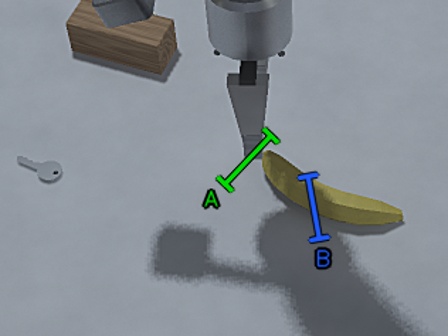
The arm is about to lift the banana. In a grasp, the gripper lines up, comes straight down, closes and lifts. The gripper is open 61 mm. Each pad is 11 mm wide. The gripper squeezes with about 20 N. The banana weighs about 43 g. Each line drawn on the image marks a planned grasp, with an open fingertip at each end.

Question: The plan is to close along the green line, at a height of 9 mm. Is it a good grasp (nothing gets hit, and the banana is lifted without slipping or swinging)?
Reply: No
